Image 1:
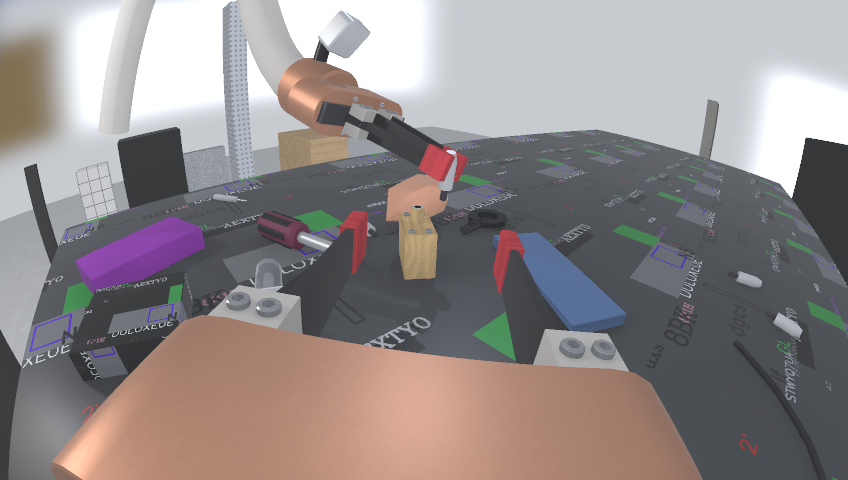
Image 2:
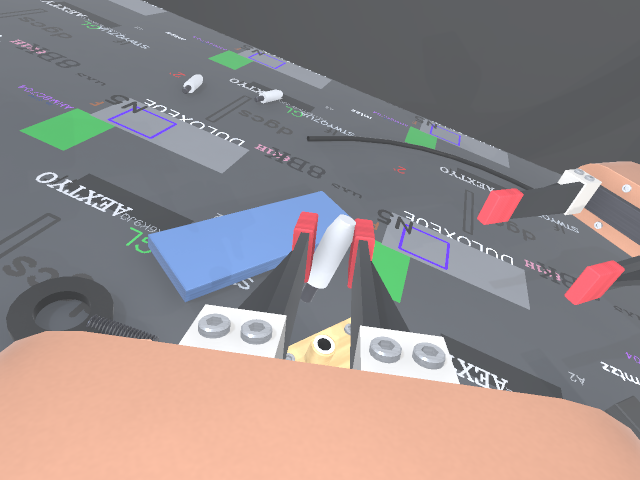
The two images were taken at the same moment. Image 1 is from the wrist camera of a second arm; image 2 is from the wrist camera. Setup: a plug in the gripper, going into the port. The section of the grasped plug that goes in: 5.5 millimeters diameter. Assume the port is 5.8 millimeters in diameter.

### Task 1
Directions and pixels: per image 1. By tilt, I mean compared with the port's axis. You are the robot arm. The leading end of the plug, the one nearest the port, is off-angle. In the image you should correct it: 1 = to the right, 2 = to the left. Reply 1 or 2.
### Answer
1
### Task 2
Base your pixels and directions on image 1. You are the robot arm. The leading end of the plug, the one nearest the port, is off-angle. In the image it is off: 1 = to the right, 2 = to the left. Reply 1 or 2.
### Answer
2
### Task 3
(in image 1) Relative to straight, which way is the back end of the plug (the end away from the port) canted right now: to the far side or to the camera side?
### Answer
Camera side
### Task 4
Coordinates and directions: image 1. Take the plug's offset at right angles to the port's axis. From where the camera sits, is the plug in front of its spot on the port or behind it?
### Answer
behind
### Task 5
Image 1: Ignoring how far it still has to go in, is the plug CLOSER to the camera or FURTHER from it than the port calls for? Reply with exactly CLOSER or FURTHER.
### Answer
FURTHER
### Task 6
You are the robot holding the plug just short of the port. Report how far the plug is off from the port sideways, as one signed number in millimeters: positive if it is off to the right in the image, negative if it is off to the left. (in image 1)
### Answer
+19 mm
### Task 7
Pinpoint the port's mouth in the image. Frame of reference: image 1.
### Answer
[417, 206]
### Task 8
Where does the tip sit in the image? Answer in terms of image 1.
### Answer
[442, 199]
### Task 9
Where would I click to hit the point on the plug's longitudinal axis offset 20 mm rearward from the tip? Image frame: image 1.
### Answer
[446, 177]
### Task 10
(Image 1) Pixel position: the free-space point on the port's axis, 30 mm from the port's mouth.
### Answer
[418, 168]
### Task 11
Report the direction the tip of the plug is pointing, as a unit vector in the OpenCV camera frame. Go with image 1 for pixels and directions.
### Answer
[-0.12, 0.78, 0.61]
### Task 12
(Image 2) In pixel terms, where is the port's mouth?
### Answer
[324, 344]
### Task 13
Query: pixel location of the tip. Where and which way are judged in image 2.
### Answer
[304, 299]
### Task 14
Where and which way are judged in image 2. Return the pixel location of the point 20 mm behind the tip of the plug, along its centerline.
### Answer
[324, 262]
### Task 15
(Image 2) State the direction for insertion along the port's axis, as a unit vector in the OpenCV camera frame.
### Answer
[-0.28, 0.73, 0.63]
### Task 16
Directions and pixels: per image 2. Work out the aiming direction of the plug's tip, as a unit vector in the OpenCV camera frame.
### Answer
[-0.41, 0.80, 0.44]
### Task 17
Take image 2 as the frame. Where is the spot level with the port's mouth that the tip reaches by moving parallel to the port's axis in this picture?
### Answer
[301, 308]
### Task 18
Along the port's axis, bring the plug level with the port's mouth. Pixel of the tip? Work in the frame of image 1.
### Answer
[442, 207]
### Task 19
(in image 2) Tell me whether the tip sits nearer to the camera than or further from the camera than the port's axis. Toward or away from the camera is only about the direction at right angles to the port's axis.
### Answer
Further
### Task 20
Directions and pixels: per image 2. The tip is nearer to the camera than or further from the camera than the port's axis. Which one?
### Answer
Further
